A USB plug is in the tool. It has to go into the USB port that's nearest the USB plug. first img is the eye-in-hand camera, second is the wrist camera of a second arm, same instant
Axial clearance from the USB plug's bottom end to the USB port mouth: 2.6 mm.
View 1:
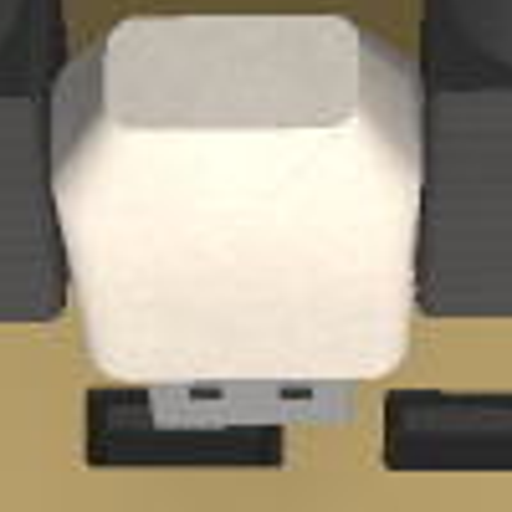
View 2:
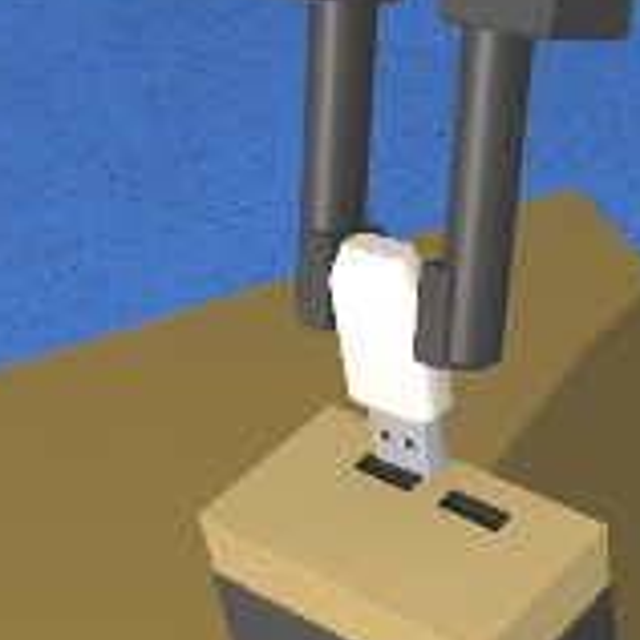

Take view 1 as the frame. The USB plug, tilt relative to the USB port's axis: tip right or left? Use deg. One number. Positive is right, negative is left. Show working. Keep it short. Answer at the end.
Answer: Tip at [253, 390]
30 mm back along its center line: [238, 166]
If it were straight, that would be at [294, 229]
The difference has a component of 55.7 px left
At about 20.12 px/mm, that's 55.7 / 20.12 = 2.8 mm
Its tail end leans asin(2.8 / 30) = 5° that way, so its tip points right
Final answer: 5
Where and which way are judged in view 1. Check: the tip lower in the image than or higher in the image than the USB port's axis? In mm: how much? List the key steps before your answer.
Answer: Tip at [253, 390], USB port at [185, 428]
Gap along the axis ≈ 2.6 mm
Pushed straight in, it lands at [250, 402]
Its miss has a component of 26.5 px up in the image
Scale that way ≈ 16.67 px/mm
Offset = 26.5 / 16.67 = 1.6 mm
Final answer: 1.6 mm higher
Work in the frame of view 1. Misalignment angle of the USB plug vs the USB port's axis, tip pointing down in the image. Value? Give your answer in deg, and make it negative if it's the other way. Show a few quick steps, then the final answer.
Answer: Tip at [253, 390]
30 mm back along its center line: [238, 166]
If it were straight, that would be at [294, 229]
The difference has a component of 64.6 px up in the image
At about 20.81 px/mm, that's 64.6 / 20.81 = 3.1 mm
Its tail end leans asin(3.1 / 30) = 6° that way, so its tip points down in the image
Final answer: 6
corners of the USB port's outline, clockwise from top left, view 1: [85, 386], [285, 388], [285, 469], [85, 467]
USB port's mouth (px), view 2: [388, 471]
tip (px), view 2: [411, 462]
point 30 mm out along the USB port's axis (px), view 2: [363, 327]
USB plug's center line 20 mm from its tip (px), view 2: [395, 358]
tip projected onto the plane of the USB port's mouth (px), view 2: [413, 474]
